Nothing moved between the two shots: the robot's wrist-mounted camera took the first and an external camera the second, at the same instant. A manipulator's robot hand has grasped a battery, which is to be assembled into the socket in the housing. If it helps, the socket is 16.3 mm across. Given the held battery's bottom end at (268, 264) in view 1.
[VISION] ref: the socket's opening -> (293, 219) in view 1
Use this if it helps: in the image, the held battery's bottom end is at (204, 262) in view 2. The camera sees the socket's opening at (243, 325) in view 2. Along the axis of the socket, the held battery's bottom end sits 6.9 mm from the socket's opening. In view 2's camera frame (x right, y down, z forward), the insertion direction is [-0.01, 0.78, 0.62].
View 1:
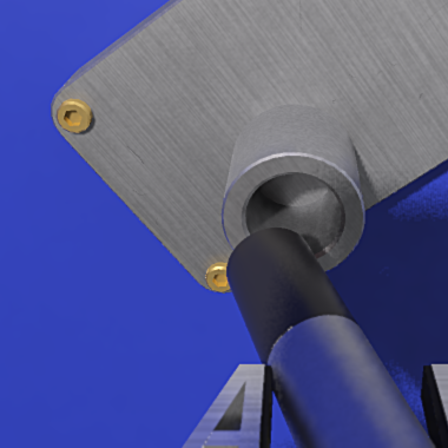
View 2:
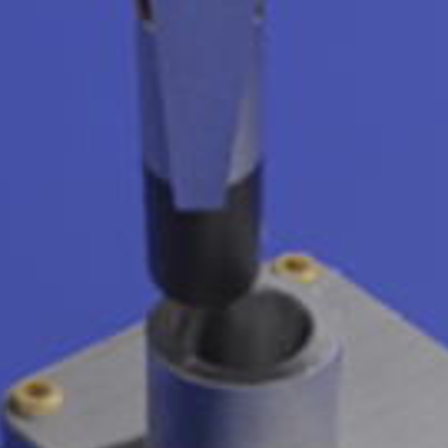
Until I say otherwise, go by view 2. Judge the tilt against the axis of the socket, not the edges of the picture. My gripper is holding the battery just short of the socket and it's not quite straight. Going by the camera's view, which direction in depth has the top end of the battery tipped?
Toward the camera
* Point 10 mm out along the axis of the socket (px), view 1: (293, 249)
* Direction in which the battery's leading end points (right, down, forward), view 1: [-0.33, -0.42, 0.85]
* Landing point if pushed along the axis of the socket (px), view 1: (270, 243)

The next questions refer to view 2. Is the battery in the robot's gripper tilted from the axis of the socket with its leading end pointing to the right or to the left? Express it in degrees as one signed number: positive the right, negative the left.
0
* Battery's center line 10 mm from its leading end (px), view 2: (203, 214)

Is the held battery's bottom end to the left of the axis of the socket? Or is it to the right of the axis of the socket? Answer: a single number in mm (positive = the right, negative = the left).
-4.9

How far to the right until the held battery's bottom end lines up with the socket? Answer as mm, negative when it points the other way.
4.9
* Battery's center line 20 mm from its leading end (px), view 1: (307, 339)
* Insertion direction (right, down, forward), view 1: [-0.02, -0.41, 0.91]

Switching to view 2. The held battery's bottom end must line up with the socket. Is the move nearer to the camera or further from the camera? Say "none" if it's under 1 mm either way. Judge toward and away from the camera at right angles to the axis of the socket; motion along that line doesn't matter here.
Nearer

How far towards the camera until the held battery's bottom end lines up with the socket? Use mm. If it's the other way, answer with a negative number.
3.7
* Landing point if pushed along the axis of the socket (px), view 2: (204, 307)
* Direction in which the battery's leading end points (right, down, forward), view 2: [0.00, 0.55, 0.84]
